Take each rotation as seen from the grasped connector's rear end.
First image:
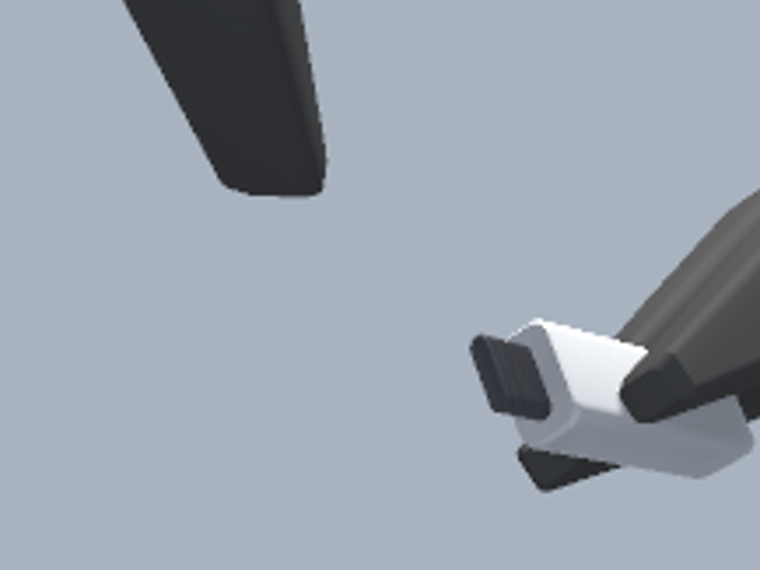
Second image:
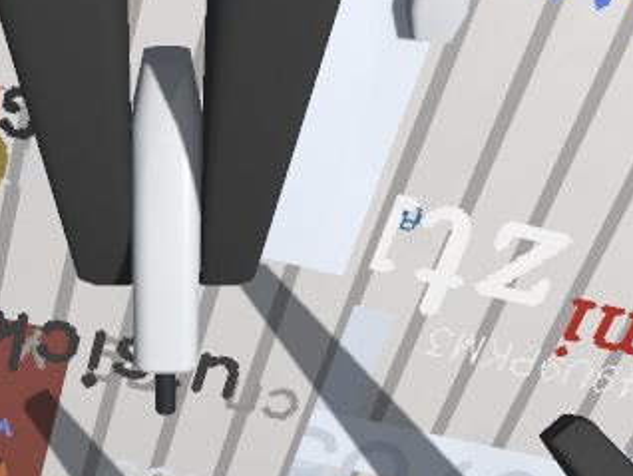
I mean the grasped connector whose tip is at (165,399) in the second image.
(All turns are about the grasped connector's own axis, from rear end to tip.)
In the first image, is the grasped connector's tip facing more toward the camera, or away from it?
Toward
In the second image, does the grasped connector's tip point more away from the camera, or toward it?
Away
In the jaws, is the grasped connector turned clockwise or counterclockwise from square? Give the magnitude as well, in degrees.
0°
